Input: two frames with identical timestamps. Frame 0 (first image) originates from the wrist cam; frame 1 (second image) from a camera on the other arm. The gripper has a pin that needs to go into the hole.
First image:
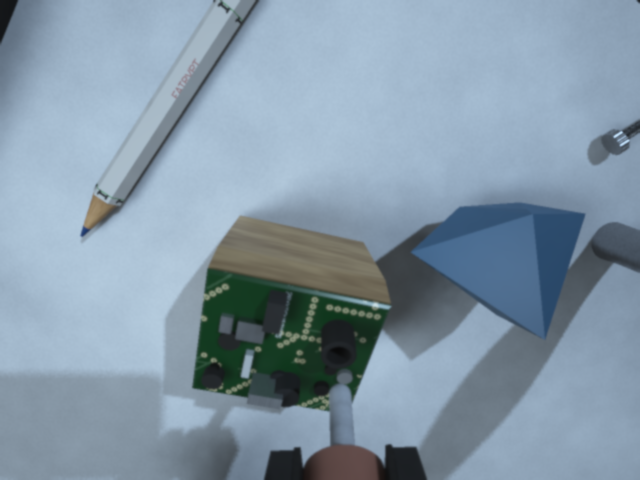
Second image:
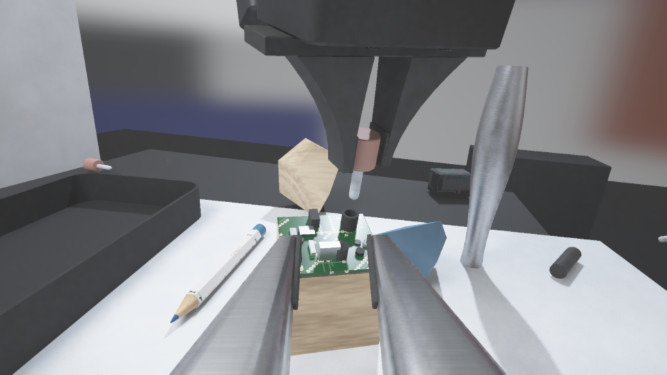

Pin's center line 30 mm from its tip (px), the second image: (362, 147)
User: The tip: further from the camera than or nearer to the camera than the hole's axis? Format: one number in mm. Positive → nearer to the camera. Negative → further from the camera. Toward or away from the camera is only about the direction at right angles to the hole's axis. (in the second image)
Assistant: 0
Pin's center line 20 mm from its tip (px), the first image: (343, 465)
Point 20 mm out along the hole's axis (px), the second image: (355, 181)
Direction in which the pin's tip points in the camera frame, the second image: [-0.11, 0.85, 0.52]
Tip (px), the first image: (339, 386)
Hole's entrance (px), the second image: (350, 212)
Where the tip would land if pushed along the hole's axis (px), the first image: (338, 358)
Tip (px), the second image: (353, 198)
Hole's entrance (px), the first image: (338, 356)
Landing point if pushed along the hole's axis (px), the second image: (350, 213)
